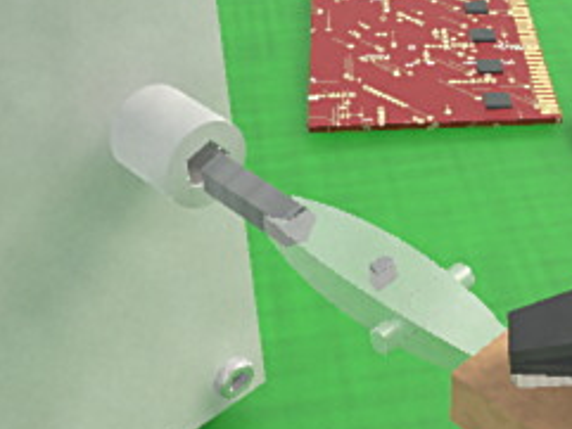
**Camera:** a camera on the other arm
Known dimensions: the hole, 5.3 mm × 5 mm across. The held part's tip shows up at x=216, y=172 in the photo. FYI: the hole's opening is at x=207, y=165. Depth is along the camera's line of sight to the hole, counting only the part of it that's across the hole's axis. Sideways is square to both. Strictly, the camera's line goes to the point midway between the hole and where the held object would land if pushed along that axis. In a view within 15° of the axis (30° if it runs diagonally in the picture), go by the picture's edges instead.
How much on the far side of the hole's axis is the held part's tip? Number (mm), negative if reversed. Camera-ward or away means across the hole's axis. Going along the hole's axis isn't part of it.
0.0
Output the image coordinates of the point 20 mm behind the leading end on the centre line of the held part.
x=346, y=258
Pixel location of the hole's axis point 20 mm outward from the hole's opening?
x=335, y=249
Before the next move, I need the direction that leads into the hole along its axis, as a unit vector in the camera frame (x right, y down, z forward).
[-0.73, -0.42, 0.53]
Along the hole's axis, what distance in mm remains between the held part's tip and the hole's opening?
1.6 mm
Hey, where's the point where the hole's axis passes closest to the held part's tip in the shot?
x=216, y=171
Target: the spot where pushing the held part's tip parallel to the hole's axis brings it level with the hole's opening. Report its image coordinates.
x=207, y=165
